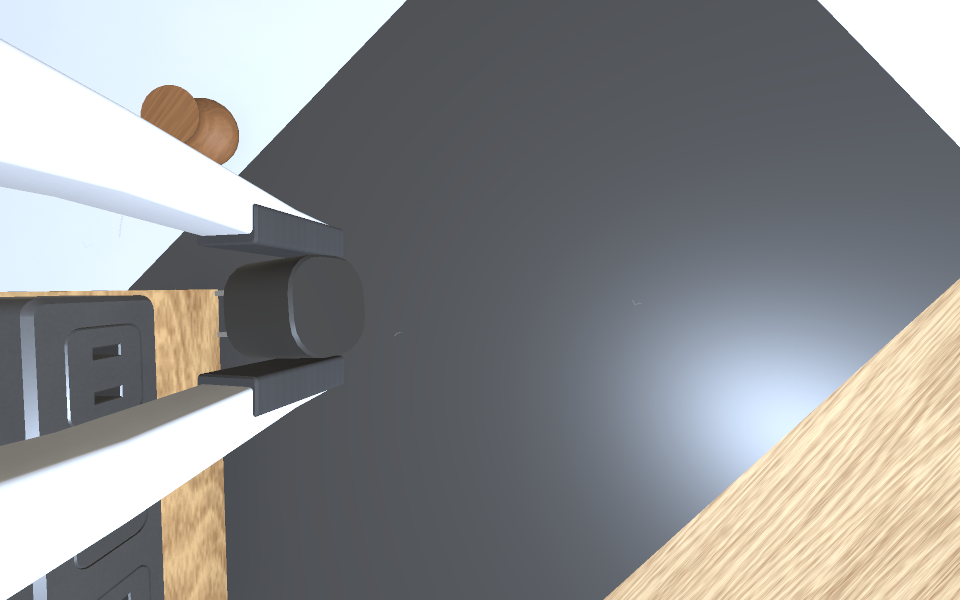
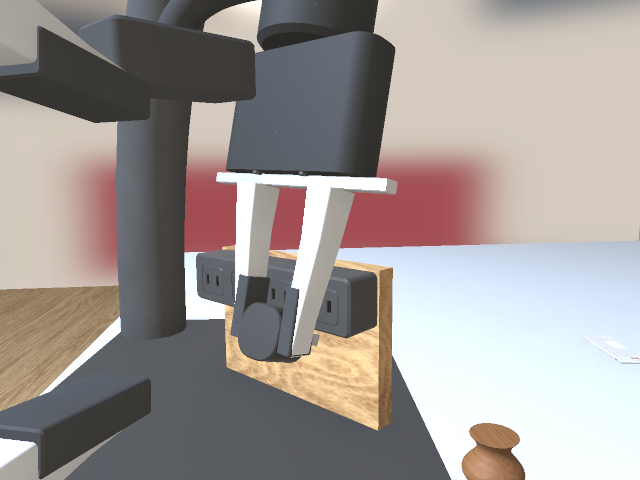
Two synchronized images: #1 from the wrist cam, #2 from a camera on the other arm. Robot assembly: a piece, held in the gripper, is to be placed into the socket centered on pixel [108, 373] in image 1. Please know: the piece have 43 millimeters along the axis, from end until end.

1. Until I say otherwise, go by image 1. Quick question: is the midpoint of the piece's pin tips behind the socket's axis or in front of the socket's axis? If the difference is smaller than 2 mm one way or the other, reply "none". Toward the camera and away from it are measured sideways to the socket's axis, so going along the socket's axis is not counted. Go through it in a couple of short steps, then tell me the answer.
Image 1: tip at (225, 313), socket at (108, 373)
Image 2: tip at (309, 337), socket at (321, 305)
Let g be the gap along the axis, d the offset away from image 1's camera, and s the offset downward in image 1
s ≈ -17.9 mm
In image 1 it looks 24.6 mm out along the axis: 0.71 g + 0.7 d + 0.06 s = 24.6
In image 2 it looks 15.4 mm across the axis (down is positive): 0.86 d - 0.5 s = 15.4
Solving: g = 28.8 mm, d = 7.5 mm
=> behind
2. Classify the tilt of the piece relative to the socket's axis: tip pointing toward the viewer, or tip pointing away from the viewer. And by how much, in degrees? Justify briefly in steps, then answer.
If it were straight, the piece would be seen about 55° from end-on
It's seen about 35° from end-on
Its rear end leans 55 - 35 = 20° toward the viewer, so its tip points away from the viewer
=> away, 20°
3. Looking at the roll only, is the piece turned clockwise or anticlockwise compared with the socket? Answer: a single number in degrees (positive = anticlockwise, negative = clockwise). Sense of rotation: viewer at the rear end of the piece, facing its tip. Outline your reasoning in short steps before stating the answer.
Across its tip, its midline runs from (223, 291) to (226, 336)
Matched to the socket, that would run from (223, 291) to (227, 336)
So it's rolled about 2° clockwise
=> -2
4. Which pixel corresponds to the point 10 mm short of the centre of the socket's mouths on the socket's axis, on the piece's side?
(141, 373)
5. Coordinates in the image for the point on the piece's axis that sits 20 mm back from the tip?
(271, 310)
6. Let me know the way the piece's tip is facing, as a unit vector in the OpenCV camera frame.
[-0.93, 0.07, 0.37]
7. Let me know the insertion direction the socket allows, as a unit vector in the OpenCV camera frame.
[-1.00, 0.01, 0.03]
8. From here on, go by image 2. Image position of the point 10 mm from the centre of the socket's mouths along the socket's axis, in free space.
(310, 308)
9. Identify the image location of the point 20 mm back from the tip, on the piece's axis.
(287, 334)
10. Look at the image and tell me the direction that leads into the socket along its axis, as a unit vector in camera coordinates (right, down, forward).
[0.67, -0.10, 0.73]
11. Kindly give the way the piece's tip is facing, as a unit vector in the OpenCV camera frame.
[0.58, 0.23, 0.78]
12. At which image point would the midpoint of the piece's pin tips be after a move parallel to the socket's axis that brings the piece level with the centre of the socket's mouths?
(341, 325)
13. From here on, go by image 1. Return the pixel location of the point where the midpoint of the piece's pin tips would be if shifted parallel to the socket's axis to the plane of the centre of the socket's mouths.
(136, 314)
